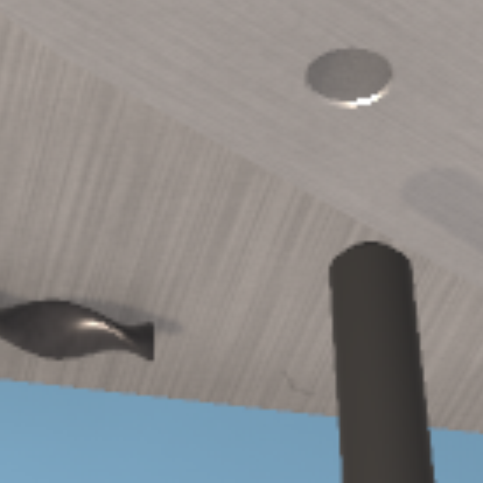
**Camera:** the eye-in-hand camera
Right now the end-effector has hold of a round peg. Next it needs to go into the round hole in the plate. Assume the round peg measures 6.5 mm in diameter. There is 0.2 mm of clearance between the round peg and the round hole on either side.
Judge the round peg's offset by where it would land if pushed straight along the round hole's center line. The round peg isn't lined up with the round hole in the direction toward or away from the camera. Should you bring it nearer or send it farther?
Nearer
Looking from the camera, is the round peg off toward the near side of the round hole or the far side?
Far side
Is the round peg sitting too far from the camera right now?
Yes
